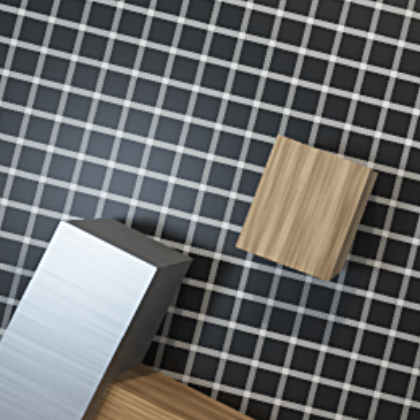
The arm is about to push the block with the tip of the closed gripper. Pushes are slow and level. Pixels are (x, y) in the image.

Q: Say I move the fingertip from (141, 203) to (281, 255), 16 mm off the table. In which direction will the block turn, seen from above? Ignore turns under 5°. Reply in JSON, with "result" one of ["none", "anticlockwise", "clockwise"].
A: {"result": "anticlockwise"}
